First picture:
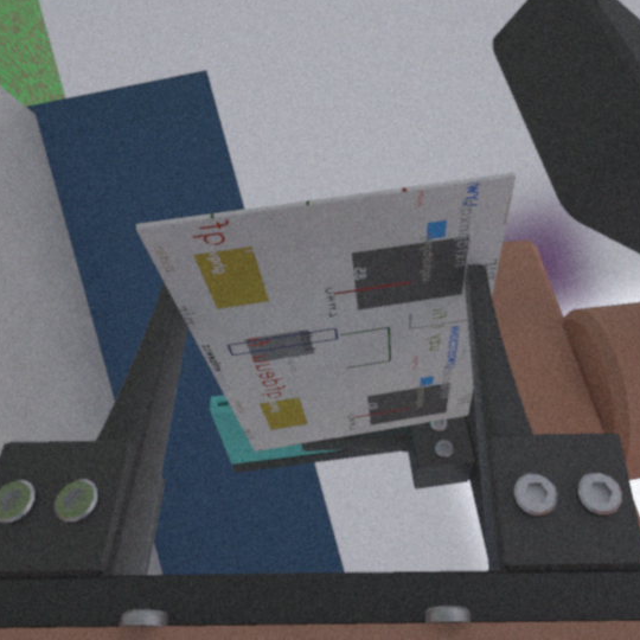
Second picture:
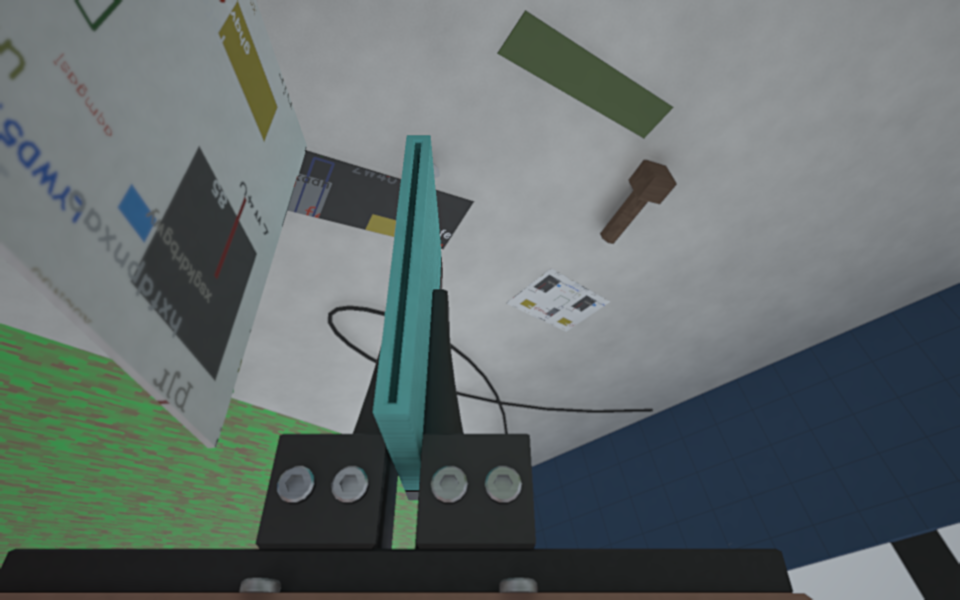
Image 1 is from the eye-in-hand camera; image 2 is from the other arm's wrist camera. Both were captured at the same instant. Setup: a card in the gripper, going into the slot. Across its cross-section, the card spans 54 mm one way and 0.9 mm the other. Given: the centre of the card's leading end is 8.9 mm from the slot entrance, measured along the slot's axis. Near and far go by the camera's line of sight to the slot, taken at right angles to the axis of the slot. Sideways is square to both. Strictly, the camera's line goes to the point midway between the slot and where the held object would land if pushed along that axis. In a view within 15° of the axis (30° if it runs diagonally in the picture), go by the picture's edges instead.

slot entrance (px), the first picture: [317, 392]
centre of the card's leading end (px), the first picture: [362, 431]
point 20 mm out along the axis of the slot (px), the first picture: [313, 353]
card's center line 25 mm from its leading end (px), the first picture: [356, 388]
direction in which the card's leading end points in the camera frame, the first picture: [0.02, 0.57, 0.82]
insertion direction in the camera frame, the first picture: [-0.04, 0.61, 0.79]
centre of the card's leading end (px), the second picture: [269, 264]
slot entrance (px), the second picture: [407, 248]
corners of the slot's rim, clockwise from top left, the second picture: [414, 144], [421, 144], [397, 395], [387, 395]
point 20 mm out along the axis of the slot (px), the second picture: [390, 151]
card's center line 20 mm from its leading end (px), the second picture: [205, 142]
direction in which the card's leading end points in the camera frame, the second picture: [0.05, 0.62, 0.78]
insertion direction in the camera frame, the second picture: [0.00, 0.57, 0.82]
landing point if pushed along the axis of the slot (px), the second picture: [287, 300]
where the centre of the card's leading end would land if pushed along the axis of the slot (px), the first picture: [362, 446]
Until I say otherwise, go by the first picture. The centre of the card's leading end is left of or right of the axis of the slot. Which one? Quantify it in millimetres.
11.2 mm right
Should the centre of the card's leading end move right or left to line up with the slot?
left
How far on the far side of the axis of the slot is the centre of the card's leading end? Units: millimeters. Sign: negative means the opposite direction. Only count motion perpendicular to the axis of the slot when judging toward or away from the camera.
-17.0
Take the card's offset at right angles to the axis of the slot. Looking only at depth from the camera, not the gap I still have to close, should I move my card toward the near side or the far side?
Toward the far side.
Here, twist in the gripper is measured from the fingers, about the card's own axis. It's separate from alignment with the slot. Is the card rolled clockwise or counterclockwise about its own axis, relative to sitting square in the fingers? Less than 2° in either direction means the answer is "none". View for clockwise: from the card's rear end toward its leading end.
counterclockwise
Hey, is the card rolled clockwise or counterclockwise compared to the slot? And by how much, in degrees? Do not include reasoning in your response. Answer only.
1° counterclockwise
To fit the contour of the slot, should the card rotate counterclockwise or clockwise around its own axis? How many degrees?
1° clockwise
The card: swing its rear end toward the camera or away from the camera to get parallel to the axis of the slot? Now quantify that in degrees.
3° away
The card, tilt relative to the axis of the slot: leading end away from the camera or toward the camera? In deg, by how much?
3° away
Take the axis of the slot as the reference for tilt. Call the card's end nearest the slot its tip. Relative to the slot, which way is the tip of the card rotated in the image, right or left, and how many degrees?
Right, 3 degrees
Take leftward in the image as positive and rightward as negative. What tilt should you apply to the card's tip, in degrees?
3°
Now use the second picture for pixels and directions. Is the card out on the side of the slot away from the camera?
No
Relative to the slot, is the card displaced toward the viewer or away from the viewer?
Toward the viewer
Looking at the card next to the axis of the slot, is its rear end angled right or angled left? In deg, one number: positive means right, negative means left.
-1
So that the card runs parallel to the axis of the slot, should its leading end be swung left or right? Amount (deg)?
1° left
